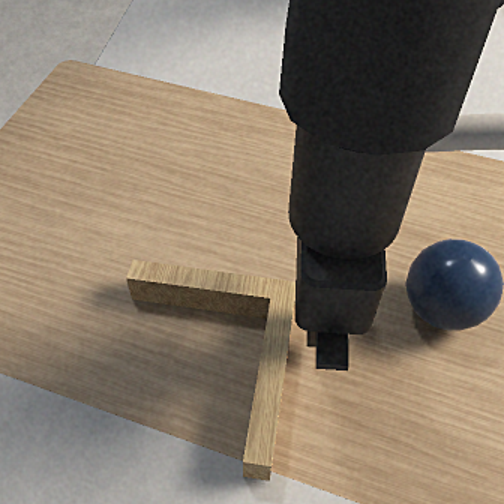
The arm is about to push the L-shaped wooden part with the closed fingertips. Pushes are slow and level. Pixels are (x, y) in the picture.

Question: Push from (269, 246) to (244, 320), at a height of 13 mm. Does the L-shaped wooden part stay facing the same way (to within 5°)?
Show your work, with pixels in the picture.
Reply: In the picture, it goes mostly down.
The center of mass is at (239, 334).
The push's line passes through the center of mass.
Pushing down, through the center of mass, slides it with almost no turn.
Answer: Yes.
